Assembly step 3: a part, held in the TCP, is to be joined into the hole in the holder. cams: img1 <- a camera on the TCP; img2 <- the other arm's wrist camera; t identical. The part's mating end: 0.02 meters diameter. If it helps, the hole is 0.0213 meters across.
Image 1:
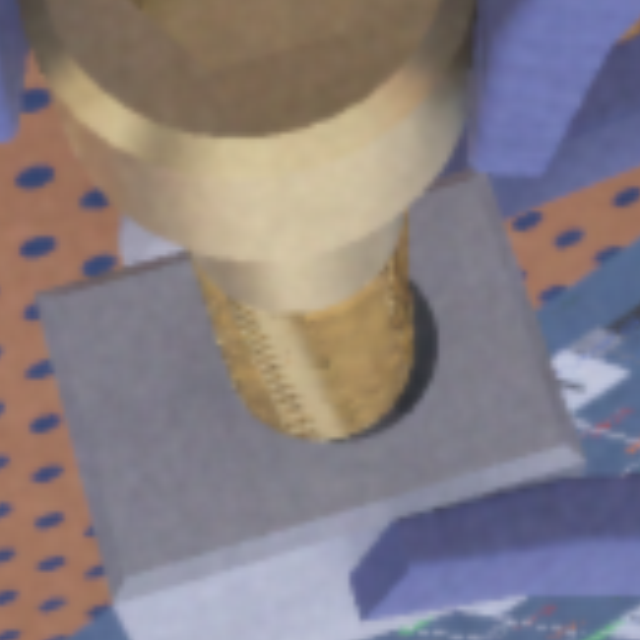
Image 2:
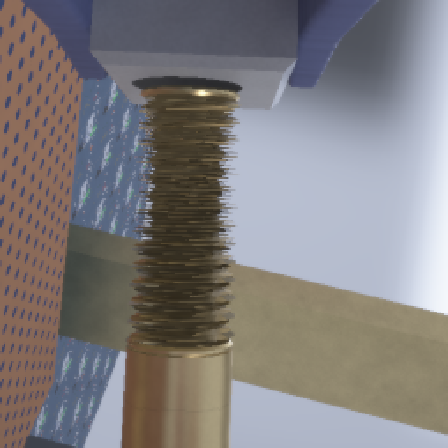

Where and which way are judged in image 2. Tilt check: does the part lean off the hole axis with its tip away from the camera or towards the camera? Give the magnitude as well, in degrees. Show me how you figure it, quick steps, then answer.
If it were straight, the part would be seen about 81° from end-on
It's seen about 84° from end-on
Its back end leans 84 - 81 = 3° away from the camera, so its tip points towards the camera
Final answer: 3° towards
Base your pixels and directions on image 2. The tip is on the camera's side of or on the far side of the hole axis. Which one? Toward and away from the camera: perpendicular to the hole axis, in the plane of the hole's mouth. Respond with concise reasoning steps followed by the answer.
Image 2: tip at (190, 91), hole at (187, 86)
Image 1: tip at (320, 352), hole at (337, 343)
Let g be the gap along the axis, d the offset away from image 2's camera, and s the offset to the right in image 2
s ≈ 0.7 mm
In image 2 it looks 0.9 mm out along the axis: 0.99 g + 0.16 d = 0.9
In image 1 it looks -1.8 mm across the axis (right is positive): -0.98 d + 0.22 s = -1.8
Solving: g = 0.6 mm, d = 2.0 mm
Final answer: far side
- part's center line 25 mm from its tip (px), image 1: (307, 279)
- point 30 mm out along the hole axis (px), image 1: (336, 248)
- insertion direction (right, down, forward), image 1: [-0.02, 0.41, 0.91]
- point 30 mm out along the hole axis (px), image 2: (179, 249)
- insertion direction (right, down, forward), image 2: [0.04, -0.97, 0.24]
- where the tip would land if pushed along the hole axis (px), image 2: (190, 88)
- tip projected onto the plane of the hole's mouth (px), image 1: (320, 353)
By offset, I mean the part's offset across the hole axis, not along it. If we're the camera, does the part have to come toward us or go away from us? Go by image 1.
away from us
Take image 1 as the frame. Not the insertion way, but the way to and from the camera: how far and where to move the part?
1.1 mm farther from the camera
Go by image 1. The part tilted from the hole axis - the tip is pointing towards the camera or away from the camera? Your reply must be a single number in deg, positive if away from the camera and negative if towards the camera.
+1
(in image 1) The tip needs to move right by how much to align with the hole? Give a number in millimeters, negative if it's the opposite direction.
+1.8
